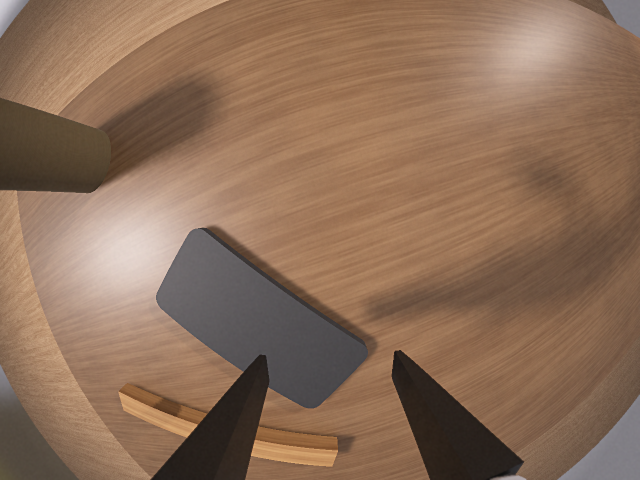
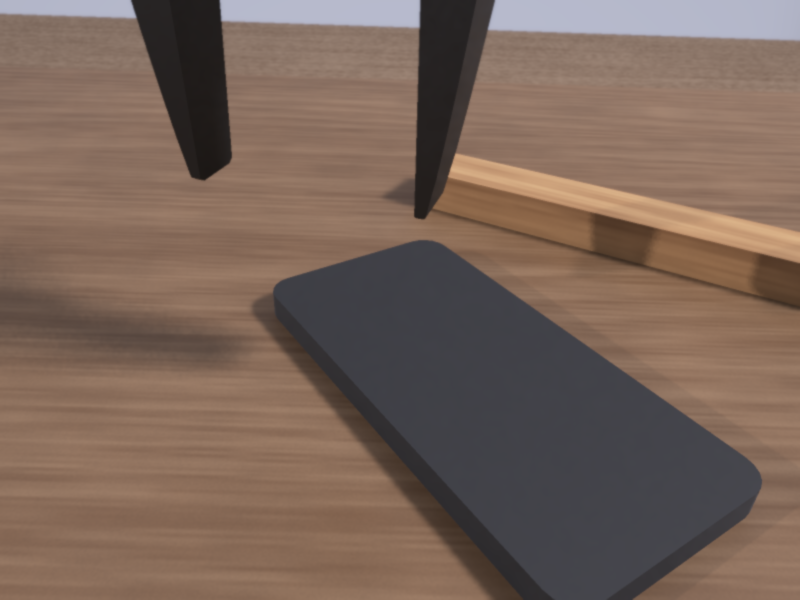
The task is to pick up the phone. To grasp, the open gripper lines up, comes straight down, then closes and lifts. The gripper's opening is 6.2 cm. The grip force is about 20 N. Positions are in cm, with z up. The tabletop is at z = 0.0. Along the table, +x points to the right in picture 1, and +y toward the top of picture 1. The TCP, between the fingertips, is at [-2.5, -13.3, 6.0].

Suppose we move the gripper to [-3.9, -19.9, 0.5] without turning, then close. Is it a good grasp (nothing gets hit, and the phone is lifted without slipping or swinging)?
No.

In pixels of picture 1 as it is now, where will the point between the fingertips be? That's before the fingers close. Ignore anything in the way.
[308, 396]

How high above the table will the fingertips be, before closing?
0.5 cm

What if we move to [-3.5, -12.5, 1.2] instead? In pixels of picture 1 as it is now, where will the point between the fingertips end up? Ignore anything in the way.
[311, 317]

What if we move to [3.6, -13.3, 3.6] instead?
[428, 338]

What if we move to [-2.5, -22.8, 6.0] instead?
[327, 472]
